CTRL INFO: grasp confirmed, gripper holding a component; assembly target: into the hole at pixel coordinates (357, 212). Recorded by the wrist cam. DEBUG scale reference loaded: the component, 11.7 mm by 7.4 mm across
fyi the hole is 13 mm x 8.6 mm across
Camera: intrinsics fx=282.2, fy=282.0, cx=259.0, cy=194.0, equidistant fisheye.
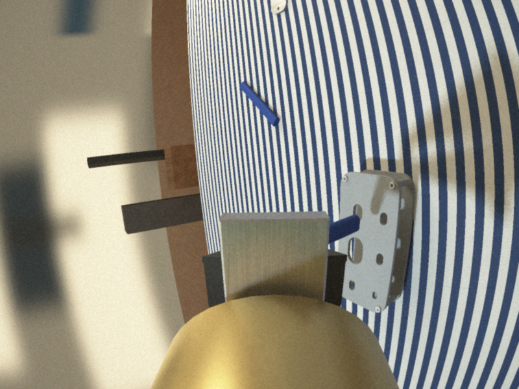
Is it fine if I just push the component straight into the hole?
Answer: No. Swing the component's tail end 2° up in the image, pivoting on its leading end. Move the component 0.0063 m up in the image and 0.0121 m away from the camera. Then guide it straight in.
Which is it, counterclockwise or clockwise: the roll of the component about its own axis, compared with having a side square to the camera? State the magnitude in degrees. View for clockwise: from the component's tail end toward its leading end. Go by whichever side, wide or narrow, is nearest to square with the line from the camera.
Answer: 31° clockwise
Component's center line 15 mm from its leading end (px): (341, 228)
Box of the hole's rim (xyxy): [352, 204, 362, 221]
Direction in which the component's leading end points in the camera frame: [0.81, -0.17, 0.56]
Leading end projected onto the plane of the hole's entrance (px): (372, 216)
